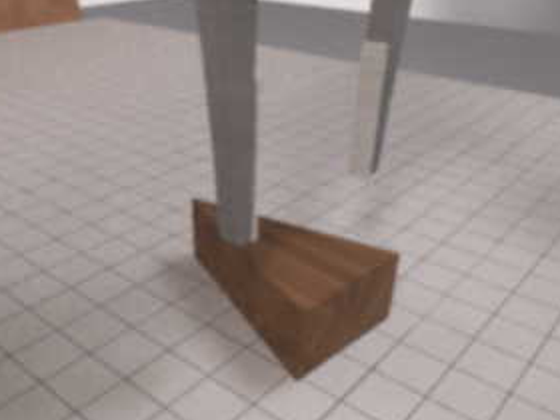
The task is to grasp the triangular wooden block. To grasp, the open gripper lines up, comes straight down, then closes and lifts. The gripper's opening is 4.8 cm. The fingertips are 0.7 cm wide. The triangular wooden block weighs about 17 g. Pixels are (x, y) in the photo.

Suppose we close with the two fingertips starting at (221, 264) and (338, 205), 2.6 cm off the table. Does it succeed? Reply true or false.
false
